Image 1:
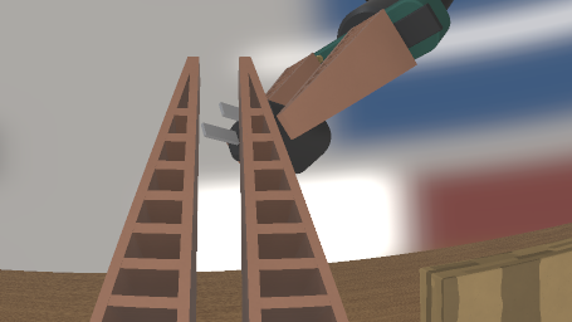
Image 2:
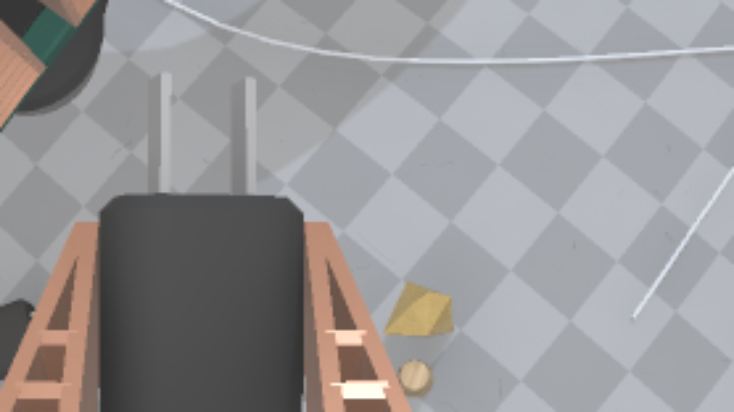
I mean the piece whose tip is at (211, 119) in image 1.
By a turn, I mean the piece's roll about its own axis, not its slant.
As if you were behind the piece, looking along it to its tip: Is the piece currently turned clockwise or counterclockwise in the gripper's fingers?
Clockwise
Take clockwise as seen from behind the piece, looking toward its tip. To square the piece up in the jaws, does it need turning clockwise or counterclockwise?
Counterclockwise
